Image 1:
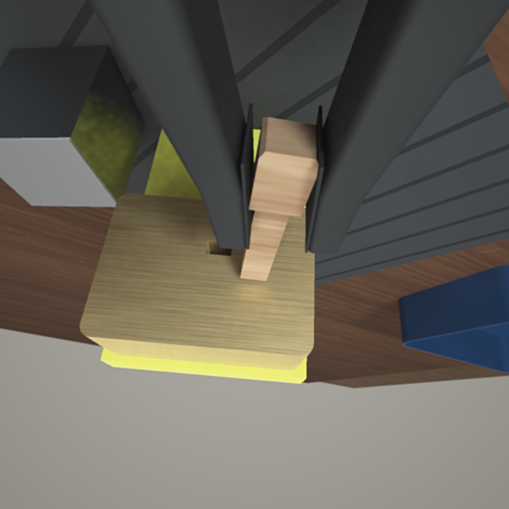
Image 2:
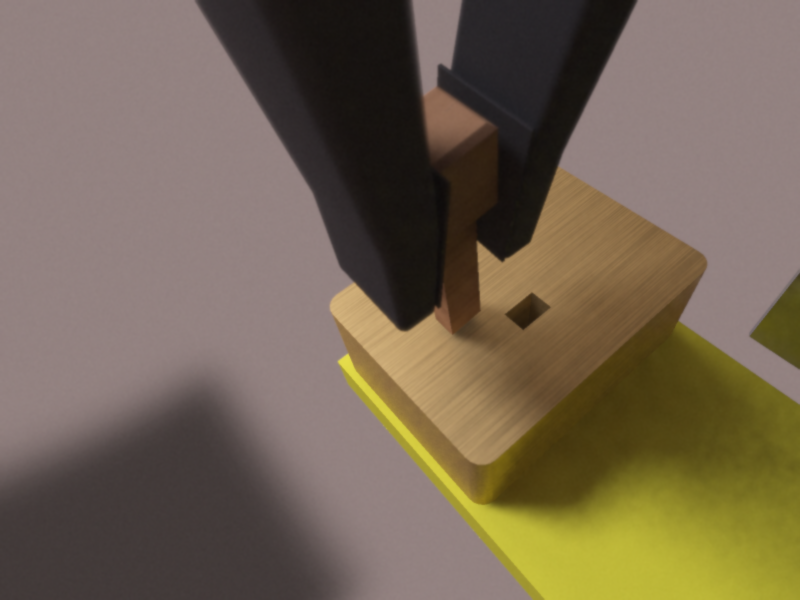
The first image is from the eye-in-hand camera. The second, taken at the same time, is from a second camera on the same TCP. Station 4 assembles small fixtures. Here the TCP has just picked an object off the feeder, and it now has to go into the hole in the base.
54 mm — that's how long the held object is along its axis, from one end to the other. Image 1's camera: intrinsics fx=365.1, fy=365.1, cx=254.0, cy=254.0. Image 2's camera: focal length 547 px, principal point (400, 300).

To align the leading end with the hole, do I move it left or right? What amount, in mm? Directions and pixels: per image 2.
Right, 14.5 mm

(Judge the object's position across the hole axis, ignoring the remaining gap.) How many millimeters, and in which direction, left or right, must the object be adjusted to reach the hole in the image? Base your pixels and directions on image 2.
14.5 mm, right
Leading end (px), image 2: (458, 314)
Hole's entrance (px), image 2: (527, 310)
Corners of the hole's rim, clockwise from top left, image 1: (207, 239), (232, 241), (231, 256), (205, 253)
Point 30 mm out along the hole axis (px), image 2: (539, 212)
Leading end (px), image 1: (253, 272)
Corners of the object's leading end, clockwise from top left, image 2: (435, 319), (463, 295), (480, 310), (452, 335)
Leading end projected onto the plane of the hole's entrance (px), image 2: (458, 319)
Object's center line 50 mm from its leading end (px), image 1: (286, 154)

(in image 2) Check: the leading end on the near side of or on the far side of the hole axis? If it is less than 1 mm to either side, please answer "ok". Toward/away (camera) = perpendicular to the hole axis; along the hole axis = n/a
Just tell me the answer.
Near side

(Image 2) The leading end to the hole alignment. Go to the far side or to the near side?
Far side

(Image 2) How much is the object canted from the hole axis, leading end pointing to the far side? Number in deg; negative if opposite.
7

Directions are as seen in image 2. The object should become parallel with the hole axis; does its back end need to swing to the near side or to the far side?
Far side
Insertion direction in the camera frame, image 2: [0.13, 0.57, 0.81]
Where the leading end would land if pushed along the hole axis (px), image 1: (253, 274)
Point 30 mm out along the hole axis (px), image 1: (212, 193)
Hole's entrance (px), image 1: (219, 247)
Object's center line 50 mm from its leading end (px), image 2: (435, 149)
